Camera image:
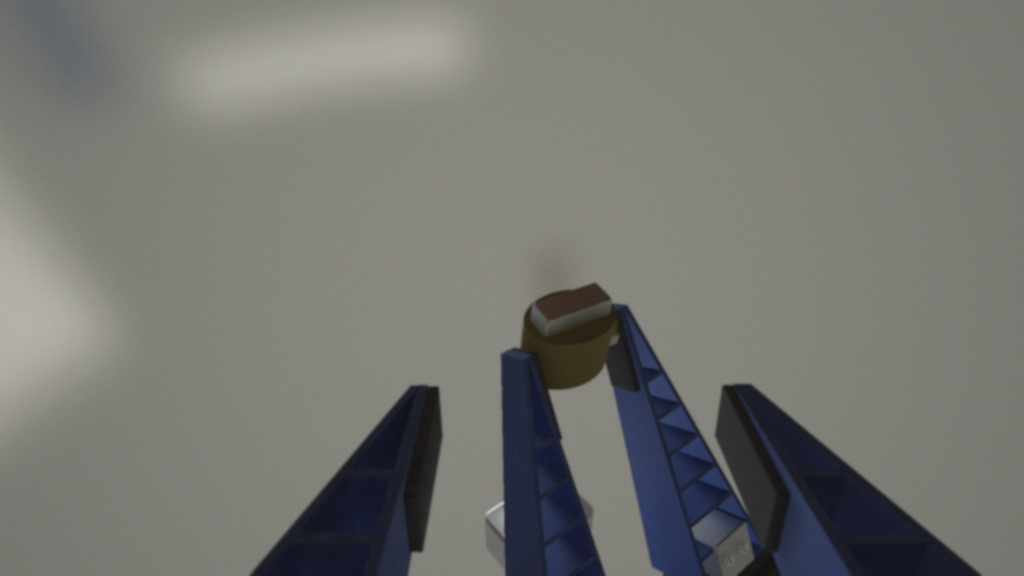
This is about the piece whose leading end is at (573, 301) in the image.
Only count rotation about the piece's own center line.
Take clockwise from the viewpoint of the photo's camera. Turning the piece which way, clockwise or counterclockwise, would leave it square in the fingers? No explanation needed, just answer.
counterclockwise

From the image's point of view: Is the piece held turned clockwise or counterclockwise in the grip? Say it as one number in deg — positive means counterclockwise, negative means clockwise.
-8

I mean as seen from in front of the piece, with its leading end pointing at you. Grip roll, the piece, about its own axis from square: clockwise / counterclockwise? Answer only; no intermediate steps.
clockwise

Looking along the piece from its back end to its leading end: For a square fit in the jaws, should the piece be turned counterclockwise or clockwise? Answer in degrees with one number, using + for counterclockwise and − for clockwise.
-8
